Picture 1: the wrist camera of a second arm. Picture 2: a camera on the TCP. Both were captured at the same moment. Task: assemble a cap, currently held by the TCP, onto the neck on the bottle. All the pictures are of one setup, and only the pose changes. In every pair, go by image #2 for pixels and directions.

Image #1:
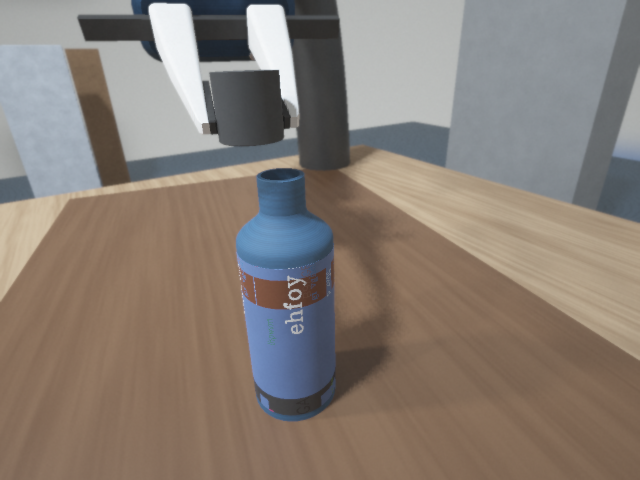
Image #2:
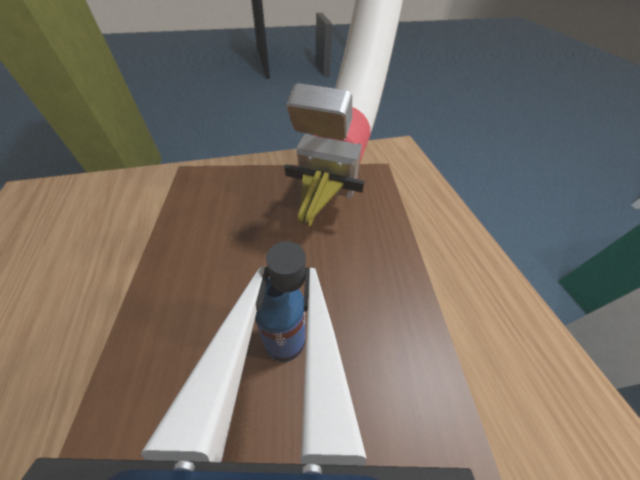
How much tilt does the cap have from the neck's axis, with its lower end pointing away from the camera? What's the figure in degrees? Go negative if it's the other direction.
1
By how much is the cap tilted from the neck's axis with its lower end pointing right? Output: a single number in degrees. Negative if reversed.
0
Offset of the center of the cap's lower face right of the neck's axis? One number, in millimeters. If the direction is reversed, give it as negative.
9.0
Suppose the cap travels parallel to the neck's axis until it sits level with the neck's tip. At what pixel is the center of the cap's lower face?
(288, 287)
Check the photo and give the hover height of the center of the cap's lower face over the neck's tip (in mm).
13.6 mm

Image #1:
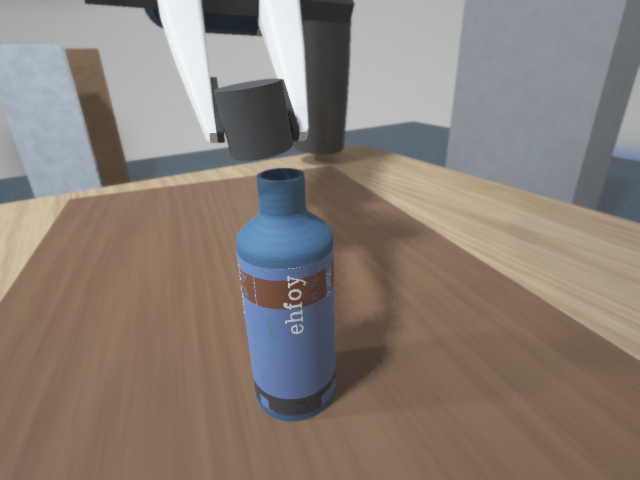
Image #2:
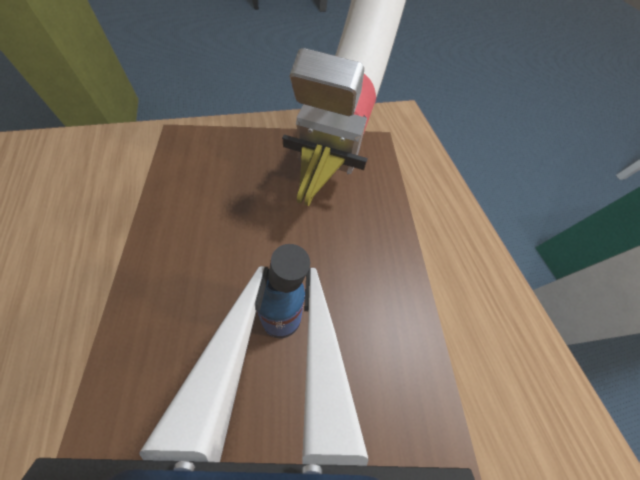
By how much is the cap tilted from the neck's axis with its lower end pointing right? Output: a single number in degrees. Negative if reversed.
-8
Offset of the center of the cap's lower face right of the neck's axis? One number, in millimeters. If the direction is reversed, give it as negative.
5.8
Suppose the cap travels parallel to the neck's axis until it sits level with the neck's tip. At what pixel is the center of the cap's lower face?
(286, 281)
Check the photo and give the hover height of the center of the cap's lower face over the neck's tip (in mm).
9.5 mm
